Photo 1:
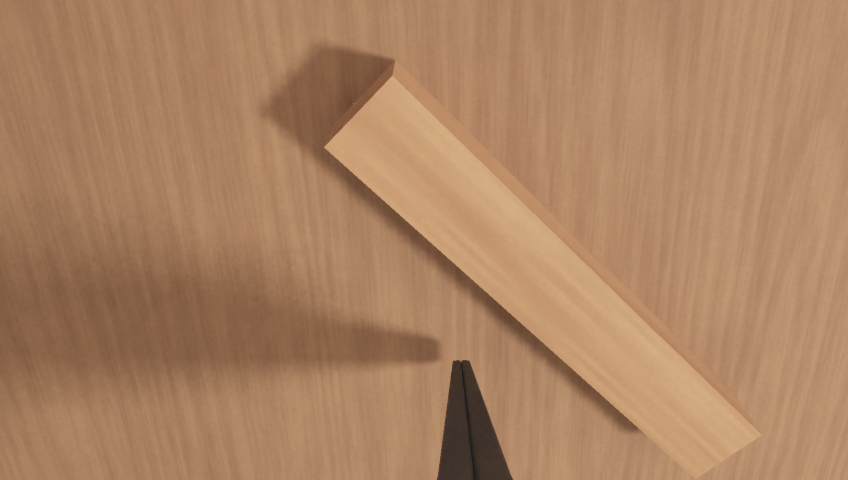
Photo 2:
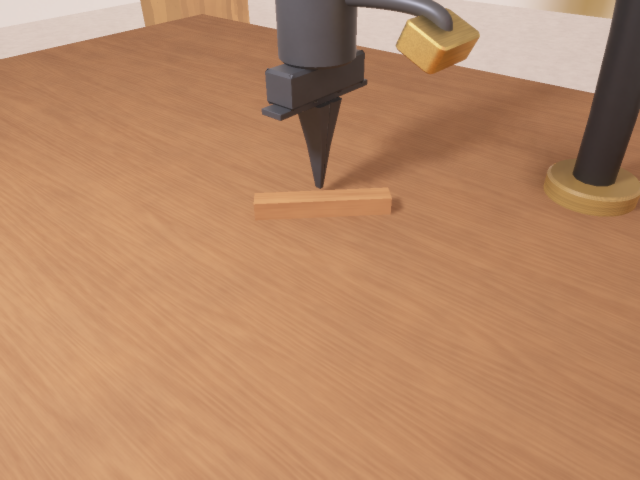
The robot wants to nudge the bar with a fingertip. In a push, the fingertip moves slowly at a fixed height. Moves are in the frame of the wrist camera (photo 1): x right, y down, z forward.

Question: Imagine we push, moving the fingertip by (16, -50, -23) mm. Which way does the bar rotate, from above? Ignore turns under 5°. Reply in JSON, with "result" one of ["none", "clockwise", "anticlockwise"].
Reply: {"result": "clockwise"}

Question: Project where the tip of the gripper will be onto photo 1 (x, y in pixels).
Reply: (533, 177)

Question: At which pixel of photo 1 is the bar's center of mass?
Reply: (558, 287)

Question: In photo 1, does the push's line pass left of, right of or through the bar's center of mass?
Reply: Left of it
